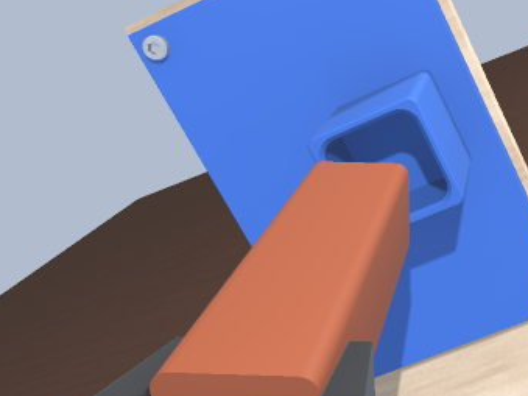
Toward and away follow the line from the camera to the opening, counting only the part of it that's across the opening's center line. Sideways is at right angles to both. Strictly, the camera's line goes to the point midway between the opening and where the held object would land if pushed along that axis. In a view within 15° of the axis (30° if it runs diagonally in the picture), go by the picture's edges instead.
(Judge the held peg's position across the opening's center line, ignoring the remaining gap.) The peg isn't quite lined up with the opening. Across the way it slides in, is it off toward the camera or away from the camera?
away

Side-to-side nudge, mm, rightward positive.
1 mm

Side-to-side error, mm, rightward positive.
-1 mm

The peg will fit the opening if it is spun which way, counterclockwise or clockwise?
counterclockwise

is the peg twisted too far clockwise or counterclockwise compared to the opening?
clockwise
